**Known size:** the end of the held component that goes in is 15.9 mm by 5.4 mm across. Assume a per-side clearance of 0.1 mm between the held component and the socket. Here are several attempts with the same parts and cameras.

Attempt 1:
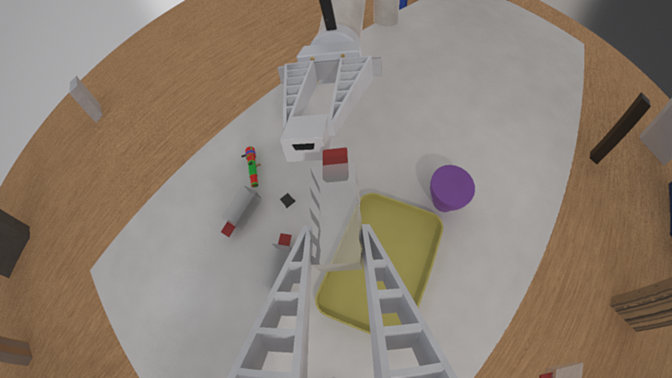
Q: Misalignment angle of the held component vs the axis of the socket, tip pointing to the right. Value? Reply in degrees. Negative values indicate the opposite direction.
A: -10

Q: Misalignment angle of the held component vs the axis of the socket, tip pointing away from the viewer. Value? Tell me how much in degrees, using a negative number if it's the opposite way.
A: -15

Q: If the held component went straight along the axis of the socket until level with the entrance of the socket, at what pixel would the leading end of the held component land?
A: (336, 145)

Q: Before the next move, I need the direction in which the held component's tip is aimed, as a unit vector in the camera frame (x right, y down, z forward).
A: [-0.02, -0.90, 0.44]

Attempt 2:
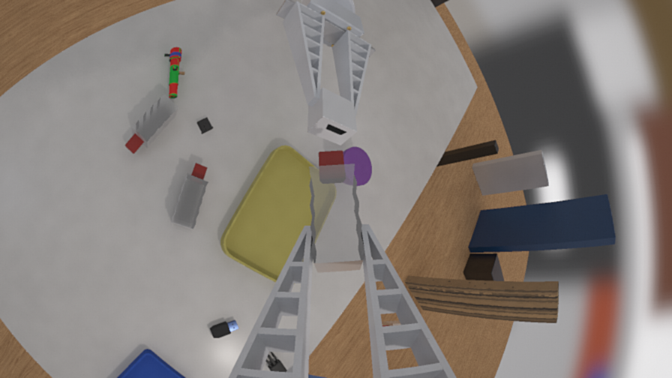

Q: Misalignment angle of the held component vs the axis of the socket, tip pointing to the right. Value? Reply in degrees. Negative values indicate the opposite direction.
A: -1

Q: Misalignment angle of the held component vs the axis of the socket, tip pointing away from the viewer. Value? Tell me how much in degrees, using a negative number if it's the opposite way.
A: 2

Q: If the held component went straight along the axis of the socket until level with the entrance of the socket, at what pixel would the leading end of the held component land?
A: (329, 128)

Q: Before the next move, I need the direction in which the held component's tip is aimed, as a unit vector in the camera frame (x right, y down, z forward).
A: [-0.07, -0.87, 0.49]

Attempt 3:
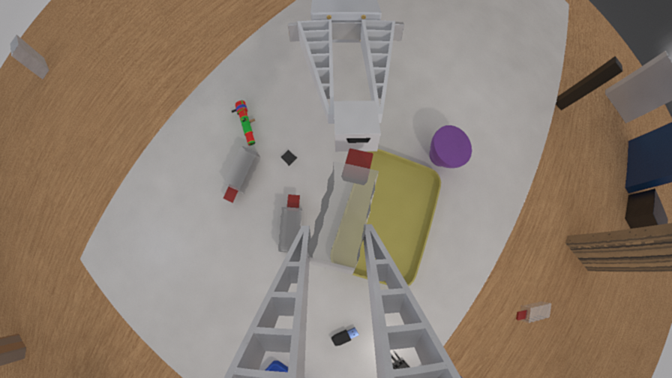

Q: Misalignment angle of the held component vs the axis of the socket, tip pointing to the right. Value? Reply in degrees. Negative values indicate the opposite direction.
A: 16

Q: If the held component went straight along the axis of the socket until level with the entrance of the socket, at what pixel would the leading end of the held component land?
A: (360, 142)

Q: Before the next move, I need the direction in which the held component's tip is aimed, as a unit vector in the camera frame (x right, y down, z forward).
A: [0.25, -0.87, 0.42]

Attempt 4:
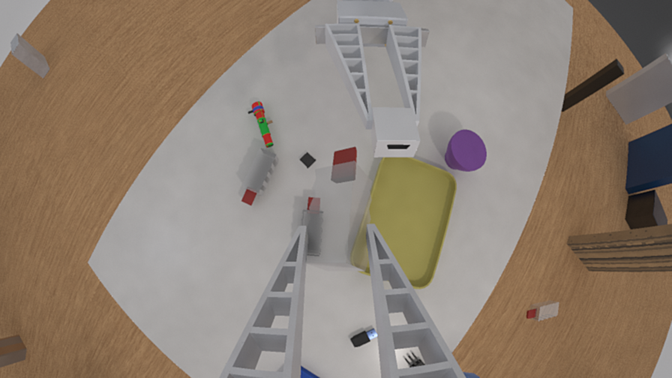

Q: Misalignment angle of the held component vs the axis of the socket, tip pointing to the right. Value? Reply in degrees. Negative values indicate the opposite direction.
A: 7

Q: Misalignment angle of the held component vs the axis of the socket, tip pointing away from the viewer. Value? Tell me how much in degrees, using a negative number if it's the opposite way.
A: 1

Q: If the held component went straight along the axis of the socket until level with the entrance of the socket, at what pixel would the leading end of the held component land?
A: (346, 146)

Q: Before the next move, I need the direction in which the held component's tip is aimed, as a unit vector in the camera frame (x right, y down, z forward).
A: [0.09, -0.89, 0.44]

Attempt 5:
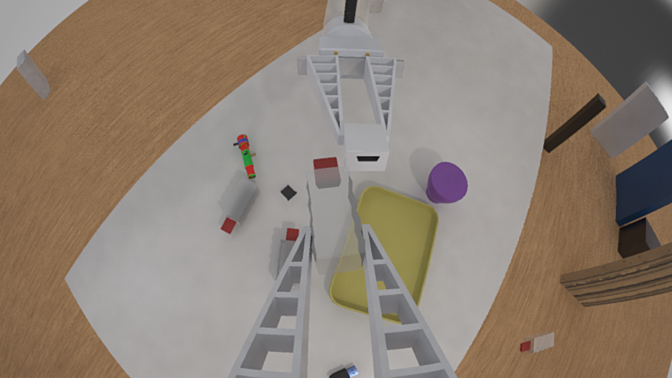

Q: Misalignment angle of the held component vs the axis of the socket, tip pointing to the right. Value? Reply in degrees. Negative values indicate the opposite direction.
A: -6

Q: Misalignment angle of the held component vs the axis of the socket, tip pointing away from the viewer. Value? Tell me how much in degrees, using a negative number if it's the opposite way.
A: -1

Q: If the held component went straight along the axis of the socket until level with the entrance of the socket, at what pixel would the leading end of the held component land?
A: (324, 159)

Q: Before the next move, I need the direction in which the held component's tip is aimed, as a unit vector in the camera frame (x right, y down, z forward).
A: [-0.13, -0.79, 0.60]

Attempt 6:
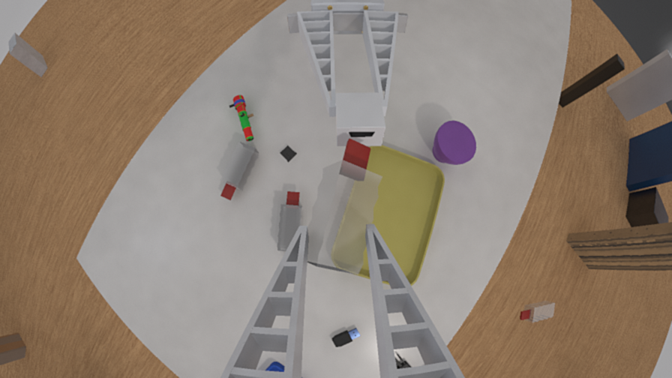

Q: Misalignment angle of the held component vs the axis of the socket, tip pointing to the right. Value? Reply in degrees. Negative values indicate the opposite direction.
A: 17

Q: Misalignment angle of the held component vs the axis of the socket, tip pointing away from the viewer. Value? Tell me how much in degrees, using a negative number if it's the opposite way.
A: -10

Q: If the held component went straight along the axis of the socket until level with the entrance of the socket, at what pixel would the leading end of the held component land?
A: (357, 135)

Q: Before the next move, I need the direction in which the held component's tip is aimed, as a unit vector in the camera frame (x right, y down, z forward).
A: [0.24, -0.95, 0.22]

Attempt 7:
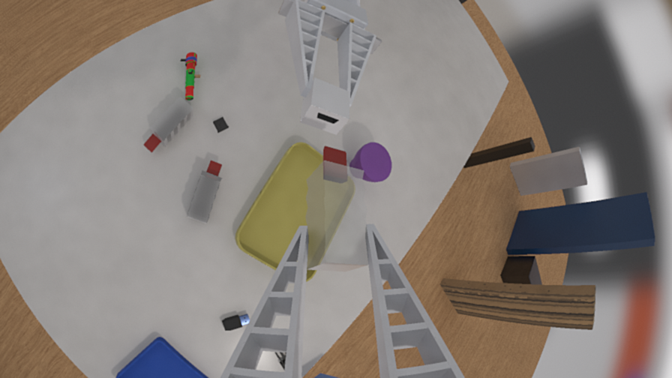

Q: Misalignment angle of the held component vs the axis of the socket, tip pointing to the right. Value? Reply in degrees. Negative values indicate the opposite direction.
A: -3

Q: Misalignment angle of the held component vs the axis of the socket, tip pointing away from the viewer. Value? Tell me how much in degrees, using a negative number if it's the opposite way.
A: -2

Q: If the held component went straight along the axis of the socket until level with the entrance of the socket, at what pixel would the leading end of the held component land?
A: (334, 121)

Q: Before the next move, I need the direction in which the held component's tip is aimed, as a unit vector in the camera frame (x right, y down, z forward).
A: [-0.02, -0.90, 0.44]

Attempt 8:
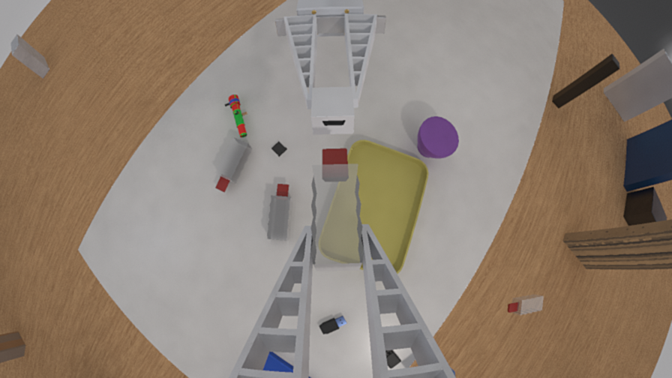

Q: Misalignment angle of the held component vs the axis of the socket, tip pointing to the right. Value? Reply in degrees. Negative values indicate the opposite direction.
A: 0

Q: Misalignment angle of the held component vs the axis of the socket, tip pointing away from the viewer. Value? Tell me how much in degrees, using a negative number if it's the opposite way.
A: 0

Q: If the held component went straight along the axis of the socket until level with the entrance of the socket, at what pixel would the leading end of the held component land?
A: (333, 123)

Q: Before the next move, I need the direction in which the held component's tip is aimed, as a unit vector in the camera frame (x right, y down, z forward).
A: [-0.02, -0.90, 0.44]
